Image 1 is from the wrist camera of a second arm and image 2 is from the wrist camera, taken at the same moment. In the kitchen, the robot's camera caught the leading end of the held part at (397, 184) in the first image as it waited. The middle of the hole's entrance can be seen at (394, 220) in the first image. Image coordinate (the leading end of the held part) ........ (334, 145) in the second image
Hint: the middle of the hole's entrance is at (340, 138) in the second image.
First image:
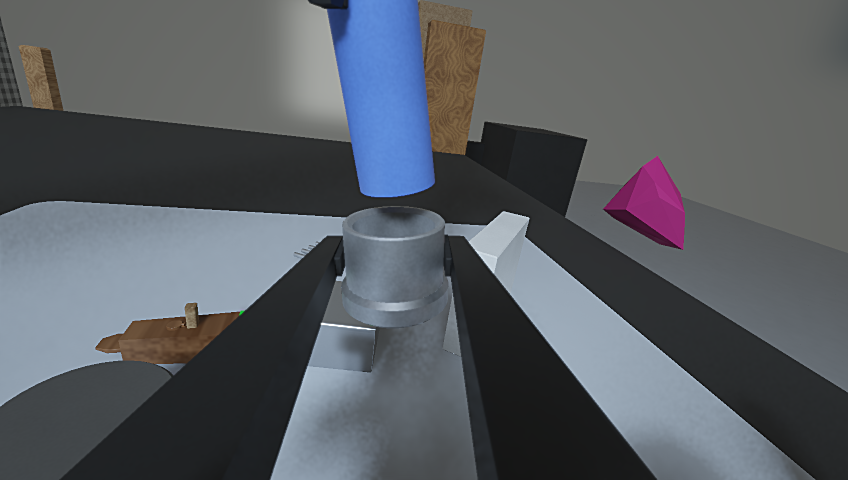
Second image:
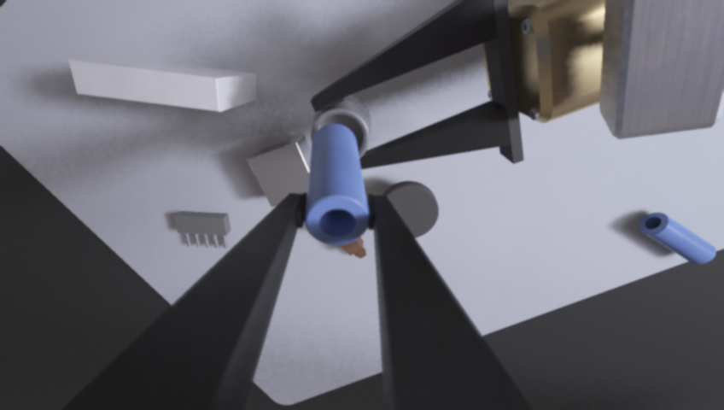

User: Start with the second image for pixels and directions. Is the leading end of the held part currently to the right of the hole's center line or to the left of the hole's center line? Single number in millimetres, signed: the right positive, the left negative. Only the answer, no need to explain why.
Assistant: -2.0
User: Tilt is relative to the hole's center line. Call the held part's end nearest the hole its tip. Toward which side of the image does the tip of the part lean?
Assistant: Left
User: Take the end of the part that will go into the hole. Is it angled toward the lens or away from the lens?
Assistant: Toward the lens
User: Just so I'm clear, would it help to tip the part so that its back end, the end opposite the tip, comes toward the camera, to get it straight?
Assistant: Yes
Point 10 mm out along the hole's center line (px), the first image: (393, 182)
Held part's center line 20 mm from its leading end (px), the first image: (386, 101)
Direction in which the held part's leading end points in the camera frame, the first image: [0.11, 0.90, 0.42]
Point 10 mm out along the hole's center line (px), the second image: (338, 146)
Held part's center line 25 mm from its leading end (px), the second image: (335, 175)
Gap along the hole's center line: 9.0 mm
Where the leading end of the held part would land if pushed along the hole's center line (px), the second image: (335, 137)
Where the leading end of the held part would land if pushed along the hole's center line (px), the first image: (398, 218)
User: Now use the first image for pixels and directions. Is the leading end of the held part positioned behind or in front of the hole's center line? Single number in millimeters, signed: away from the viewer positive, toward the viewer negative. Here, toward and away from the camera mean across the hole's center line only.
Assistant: +1.6
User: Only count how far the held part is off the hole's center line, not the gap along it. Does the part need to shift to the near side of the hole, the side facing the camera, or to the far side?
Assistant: near
